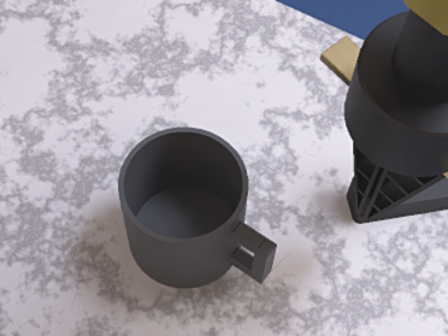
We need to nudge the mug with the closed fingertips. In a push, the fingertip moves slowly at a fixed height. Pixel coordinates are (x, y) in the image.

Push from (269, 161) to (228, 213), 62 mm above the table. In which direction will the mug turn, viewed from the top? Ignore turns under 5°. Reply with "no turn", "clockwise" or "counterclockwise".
clockwise
